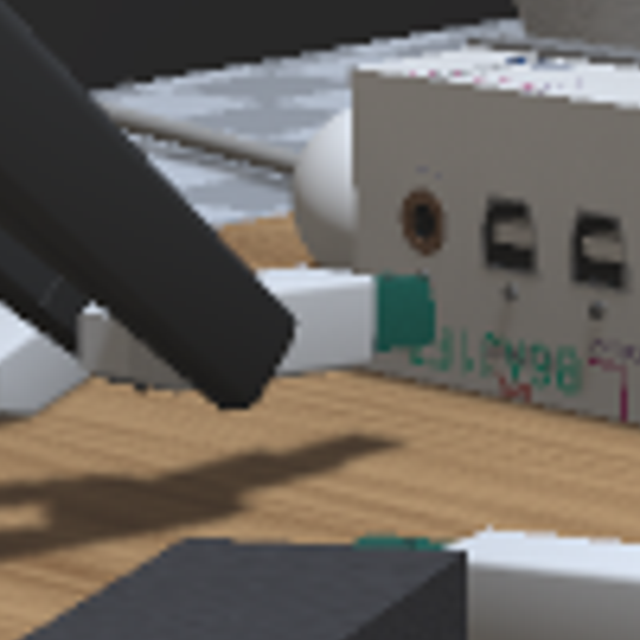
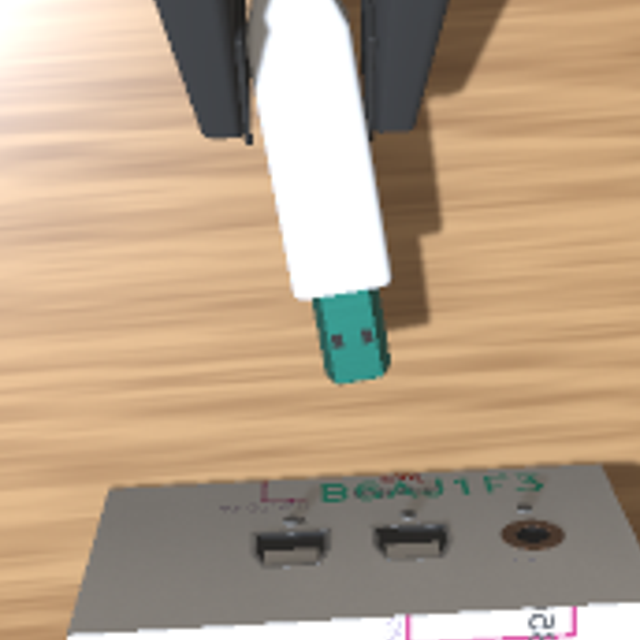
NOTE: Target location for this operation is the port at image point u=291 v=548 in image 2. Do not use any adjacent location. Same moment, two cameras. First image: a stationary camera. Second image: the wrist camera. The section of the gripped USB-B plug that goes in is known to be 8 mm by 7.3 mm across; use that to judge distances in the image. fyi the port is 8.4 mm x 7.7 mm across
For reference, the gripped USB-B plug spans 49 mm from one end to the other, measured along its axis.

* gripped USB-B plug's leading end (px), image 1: [408, 308]
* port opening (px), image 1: [598, 250]
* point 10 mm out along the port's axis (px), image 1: [533, 263]
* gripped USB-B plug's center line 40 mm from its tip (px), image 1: [161, 337]
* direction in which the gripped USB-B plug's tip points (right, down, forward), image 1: [0.66, -0.09, 0.74]
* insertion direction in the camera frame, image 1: [0.76, -0.16, 0.63]
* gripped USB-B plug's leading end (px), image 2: [358, 368]
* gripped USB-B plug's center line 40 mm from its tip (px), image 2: [301, 48]
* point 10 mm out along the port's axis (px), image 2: [287, 470]
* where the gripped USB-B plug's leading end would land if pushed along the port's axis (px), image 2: [363, 527]
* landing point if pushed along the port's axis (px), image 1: [545, 280]
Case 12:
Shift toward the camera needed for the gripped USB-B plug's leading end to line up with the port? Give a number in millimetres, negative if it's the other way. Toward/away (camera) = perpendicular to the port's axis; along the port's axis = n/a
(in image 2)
4
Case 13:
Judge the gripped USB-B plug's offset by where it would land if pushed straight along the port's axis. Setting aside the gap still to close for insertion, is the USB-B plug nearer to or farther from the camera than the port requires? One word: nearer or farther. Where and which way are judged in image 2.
farther
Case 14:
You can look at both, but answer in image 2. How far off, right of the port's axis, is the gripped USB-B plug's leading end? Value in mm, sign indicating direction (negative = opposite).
9
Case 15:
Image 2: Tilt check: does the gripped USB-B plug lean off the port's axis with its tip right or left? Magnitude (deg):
right, 8°
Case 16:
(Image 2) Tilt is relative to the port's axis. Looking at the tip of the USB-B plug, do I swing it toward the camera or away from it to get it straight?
Toward
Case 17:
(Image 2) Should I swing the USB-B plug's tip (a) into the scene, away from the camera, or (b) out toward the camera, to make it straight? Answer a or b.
b
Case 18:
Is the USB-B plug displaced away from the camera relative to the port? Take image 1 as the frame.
Yes
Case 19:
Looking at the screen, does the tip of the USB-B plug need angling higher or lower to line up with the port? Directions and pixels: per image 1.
Higher
